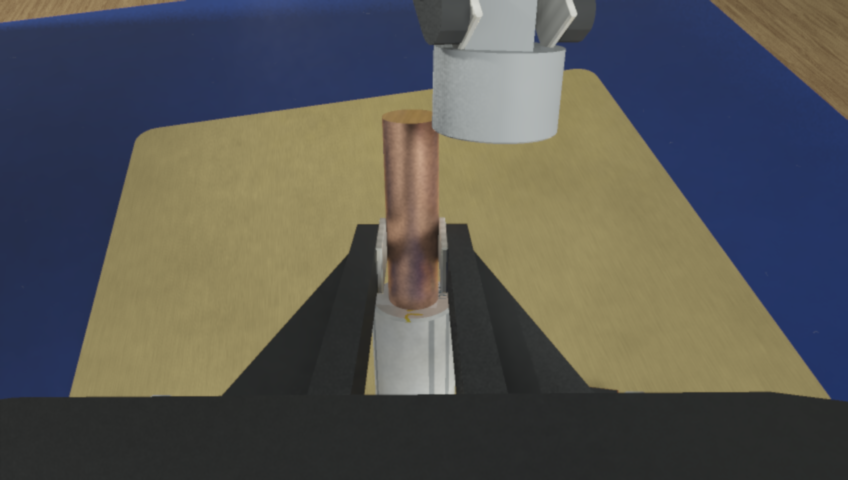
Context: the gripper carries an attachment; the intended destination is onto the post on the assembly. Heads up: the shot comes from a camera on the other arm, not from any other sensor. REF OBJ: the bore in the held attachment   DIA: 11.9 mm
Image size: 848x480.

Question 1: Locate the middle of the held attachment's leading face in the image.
(493, 129)

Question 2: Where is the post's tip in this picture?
(410, 116)

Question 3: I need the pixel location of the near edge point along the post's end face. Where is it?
(408, 123)

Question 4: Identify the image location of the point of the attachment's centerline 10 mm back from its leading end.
(497, 69)

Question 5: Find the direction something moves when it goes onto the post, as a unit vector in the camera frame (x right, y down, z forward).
[0.01, 0.90, 0.43]

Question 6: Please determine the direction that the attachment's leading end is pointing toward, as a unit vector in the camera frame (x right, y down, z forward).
[-0.02, 0.92, 0.39]

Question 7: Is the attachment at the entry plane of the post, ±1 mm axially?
yes

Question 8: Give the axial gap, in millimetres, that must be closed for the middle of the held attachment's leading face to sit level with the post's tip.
0.7 mm

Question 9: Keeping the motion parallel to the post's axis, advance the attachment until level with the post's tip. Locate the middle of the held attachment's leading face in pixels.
(493, 132)

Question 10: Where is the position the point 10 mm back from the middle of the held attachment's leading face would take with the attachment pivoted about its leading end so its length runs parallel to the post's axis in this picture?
(496, 70)

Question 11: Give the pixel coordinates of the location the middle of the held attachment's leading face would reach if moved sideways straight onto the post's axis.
(410, 112)

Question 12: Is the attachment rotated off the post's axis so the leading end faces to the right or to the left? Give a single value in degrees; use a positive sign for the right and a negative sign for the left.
-1

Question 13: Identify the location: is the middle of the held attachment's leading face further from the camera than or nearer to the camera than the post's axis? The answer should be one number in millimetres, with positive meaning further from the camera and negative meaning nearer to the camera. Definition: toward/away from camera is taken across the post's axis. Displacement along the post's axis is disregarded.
-11.4

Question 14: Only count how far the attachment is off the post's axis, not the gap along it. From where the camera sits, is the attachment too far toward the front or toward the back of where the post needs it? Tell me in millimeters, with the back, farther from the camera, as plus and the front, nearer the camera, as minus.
-11.4 mm

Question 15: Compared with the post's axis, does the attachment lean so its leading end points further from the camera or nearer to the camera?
nearer

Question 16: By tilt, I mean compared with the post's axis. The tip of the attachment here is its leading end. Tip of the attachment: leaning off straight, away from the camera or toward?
Toward

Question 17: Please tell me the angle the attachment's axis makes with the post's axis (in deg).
3
